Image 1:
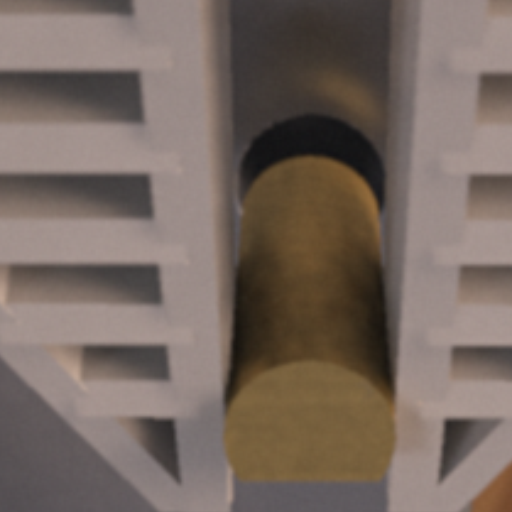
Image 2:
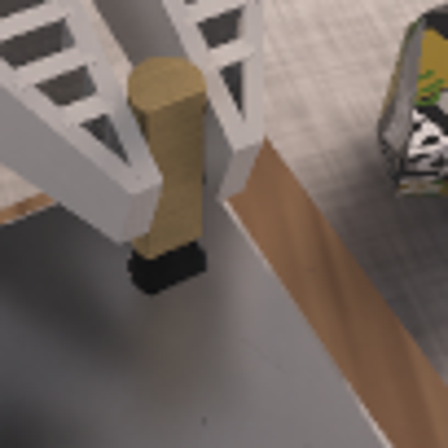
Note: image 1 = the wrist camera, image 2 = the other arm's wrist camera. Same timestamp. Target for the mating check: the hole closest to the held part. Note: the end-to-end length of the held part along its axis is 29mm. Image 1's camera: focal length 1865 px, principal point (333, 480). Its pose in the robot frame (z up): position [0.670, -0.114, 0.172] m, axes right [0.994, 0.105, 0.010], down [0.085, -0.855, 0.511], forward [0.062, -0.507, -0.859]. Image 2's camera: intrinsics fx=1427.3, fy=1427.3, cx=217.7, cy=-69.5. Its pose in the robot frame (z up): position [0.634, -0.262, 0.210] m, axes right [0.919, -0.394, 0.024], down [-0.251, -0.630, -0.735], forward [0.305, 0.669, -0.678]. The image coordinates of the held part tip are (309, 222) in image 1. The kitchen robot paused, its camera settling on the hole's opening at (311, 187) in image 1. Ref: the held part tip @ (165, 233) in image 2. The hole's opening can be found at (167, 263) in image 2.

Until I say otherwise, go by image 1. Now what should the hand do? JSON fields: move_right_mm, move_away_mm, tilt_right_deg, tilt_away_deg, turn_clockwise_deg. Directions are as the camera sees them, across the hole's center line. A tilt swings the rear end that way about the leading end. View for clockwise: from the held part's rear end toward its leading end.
{"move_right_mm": 0.1, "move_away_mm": 0.2, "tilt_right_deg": 0, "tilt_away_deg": 0, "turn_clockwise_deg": 0}
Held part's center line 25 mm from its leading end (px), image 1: (309, 406)
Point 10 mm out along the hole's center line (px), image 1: (311, 245)
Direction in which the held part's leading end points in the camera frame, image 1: [-0.01, -0.51, 0.86]
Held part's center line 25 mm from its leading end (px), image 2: (166, 105)
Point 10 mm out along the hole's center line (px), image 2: (167, 218)
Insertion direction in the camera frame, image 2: [-0.02, 0.73, 0.68]
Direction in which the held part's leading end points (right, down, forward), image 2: [-0.03, 0.73, 0.68]
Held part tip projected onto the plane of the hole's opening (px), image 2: (165, 263)
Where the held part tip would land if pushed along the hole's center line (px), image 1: (309, 184)
